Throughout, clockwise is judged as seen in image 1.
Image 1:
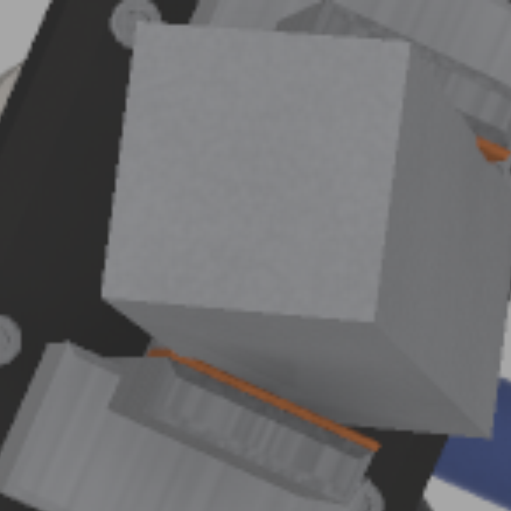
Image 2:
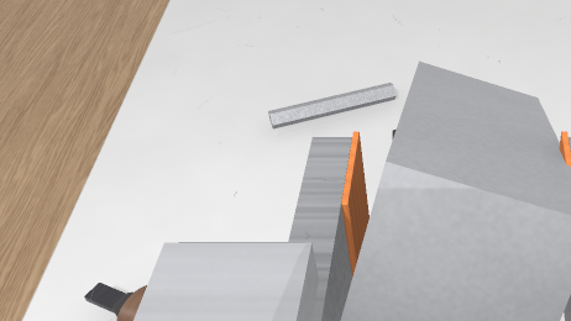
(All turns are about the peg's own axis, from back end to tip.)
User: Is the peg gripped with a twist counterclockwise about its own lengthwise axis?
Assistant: yes
